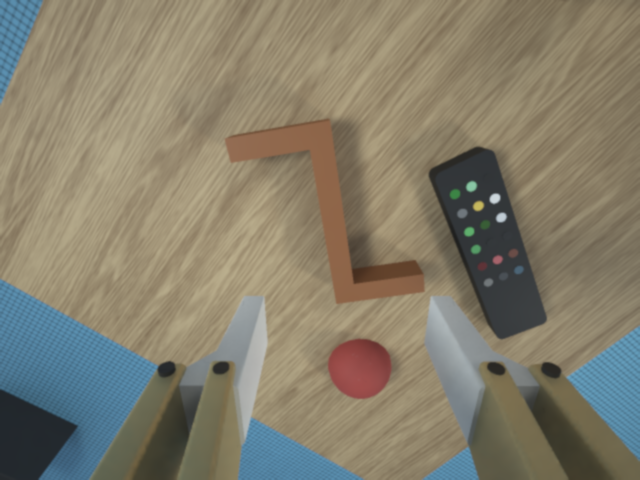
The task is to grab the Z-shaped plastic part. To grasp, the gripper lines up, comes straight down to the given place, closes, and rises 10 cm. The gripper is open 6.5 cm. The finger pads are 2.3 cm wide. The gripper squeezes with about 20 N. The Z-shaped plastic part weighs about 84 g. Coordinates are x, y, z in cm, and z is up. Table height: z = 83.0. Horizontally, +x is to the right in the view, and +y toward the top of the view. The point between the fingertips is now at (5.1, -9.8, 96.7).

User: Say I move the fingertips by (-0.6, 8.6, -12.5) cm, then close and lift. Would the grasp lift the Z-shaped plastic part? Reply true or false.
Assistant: false

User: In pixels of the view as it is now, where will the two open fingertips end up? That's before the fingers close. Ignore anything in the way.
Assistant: (277, 93) and (378, 92)

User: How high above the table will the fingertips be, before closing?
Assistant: 1.2 cm
